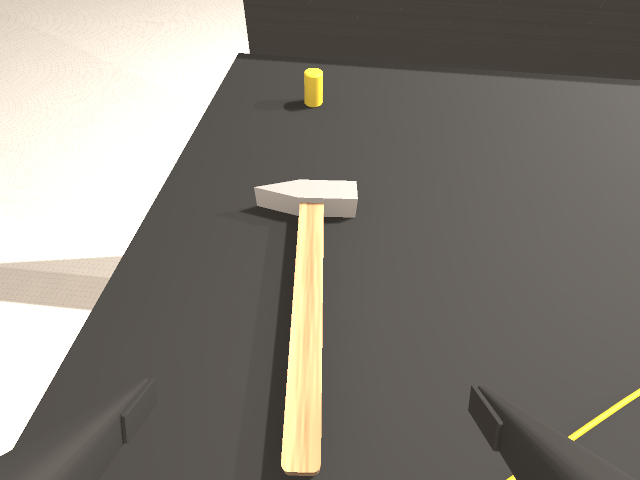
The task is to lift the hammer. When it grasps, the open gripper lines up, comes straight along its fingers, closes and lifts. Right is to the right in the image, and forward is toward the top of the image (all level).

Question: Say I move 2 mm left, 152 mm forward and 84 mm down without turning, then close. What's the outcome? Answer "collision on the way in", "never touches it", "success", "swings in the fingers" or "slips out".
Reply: never touches it
